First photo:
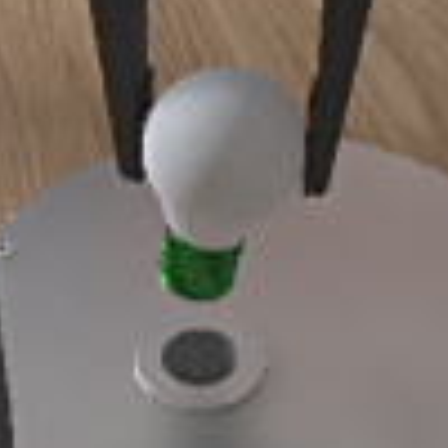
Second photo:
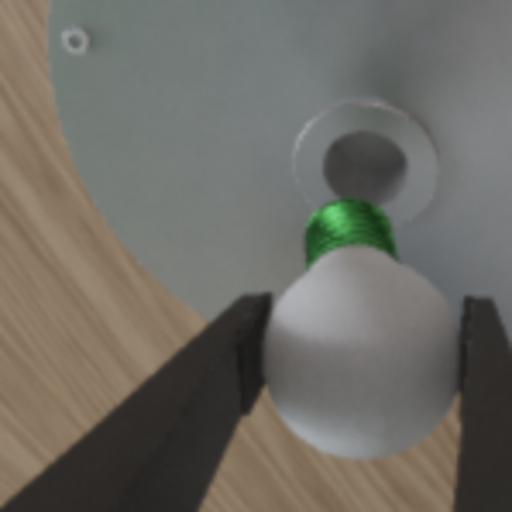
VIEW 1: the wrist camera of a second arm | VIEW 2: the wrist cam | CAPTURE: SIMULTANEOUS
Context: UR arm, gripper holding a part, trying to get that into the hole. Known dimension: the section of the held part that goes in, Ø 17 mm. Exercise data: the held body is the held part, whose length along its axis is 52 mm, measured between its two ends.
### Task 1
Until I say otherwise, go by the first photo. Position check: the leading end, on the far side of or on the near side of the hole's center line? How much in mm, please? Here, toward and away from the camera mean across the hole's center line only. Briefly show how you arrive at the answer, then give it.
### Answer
The first photo: leading end at (195, 276), hole at (199, 356)
The second photo: leading end at (348, 234), hole at (365, 169)
Let g be the gap along the axis, d the offset away from the first photo's camera, and s the offset to the right in the first photo
s ≈ 0.0 mm
In the first photo it looks 17.4 mm out along the axis: 0.66 g + 0.75 d = 17.4
In the second photo it looks 12.4 mm out along the axis: 0.5 g - 0.77 d - 0.4 s = 12.4
Solving: g = 25.7 mm, d = 0.6 mm
=> Far side, 0.6 mm

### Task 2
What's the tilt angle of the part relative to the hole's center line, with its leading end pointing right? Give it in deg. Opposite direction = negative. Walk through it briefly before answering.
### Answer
Leading end at (195, 276)
50 mm back along its center line: (236, 92)
If it were straight, that would be at (186, 85)
The difference has a component of 50.0 px right
At about 5.42 px/mm, that's 50.0 / 5.42 = 9.2 mm
Its rear end leans asin(9.2 / 50) = 11° that way, so its leading end points left
=> -11

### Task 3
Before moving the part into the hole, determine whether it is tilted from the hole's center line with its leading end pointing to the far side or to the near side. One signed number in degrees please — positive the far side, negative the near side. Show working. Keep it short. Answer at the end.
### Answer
If it were straight, the part would be seen about 46° from end-on
It's seen about 44° from end-on
Its rear end leans 46 - 44 = 2° to the near side, so its leading end points to the far side
=> 2
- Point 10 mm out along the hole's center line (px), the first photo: (198, 327)
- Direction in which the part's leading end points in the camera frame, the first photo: [-0.08, 0.72, 0.69]
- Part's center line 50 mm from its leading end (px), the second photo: (370, 415)
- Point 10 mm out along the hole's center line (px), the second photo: (359, 194)
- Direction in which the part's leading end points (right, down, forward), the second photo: [-0.18, -0.55, 0.81]
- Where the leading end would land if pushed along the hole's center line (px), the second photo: (364, 167)
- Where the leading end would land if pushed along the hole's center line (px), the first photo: (199, 355)
